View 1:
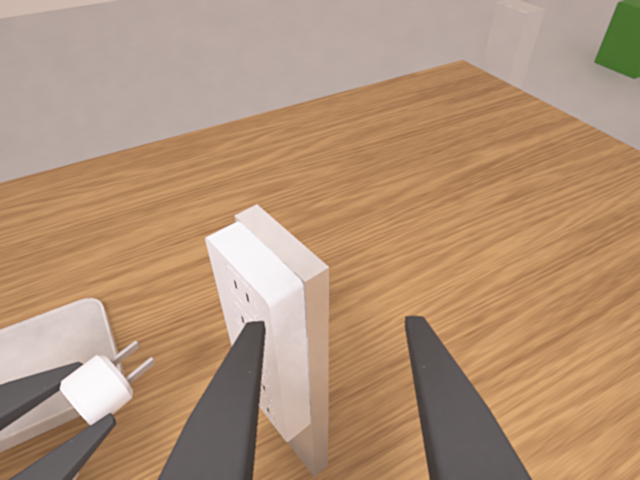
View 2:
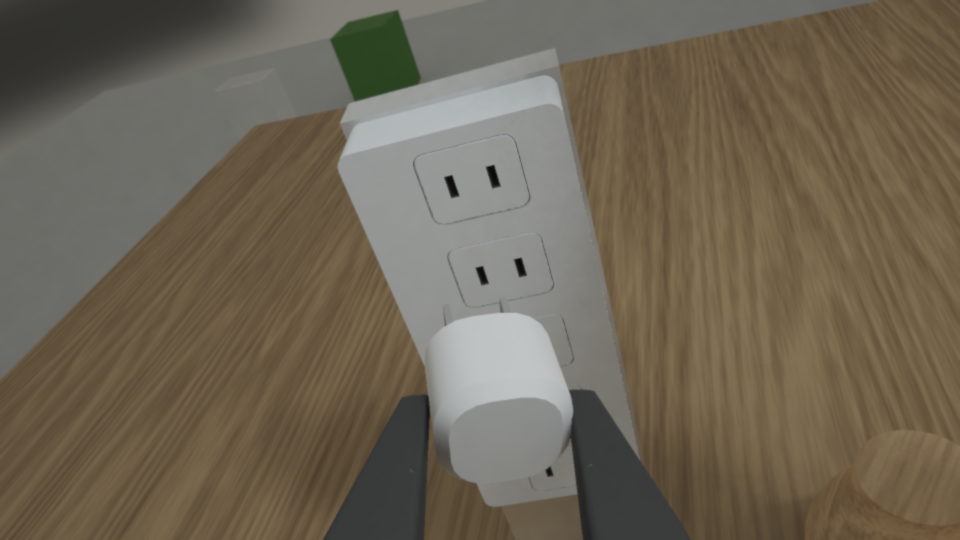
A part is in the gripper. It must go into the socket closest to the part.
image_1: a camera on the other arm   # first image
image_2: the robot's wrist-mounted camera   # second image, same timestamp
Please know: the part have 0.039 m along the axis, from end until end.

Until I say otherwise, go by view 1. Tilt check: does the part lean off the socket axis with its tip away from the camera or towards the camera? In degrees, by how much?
4 deg away

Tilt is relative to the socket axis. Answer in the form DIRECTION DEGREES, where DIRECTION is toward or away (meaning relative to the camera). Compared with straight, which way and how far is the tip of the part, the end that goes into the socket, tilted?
away 4

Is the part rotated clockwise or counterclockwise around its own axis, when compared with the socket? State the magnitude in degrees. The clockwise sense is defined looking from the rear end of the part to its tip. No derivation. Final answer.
13 deg clockwise

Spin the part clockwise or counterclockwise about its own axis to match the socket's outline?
Counterclockwise

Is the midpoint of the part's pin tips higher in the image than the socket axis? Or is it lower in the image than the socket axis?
Lower

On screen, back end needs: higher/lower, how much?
Higher, 9°

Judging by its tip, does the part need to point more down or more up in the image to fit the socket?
down
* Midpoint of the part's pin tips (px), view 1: (145, 351)
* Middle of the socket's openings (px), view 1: (241, 291)
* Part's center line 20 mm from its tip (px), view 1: (110, 379)
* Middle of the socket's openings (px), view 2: (472, 181)
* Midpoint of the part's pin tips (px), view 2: (474, 310)
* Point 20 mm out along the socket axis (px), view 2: (470, 216)
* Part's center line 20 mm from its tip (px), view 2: (489, 371)
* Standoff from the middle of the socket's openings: 0.059 m
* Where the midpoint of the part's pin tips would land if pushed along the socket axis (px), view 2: (479, 184)
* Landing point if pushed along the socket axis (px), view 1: (243, 294)

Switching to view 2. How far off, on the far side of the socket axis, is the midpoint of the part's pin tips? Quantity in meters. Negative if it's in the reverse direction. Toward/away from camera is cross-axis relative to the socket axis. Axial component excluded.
0.001
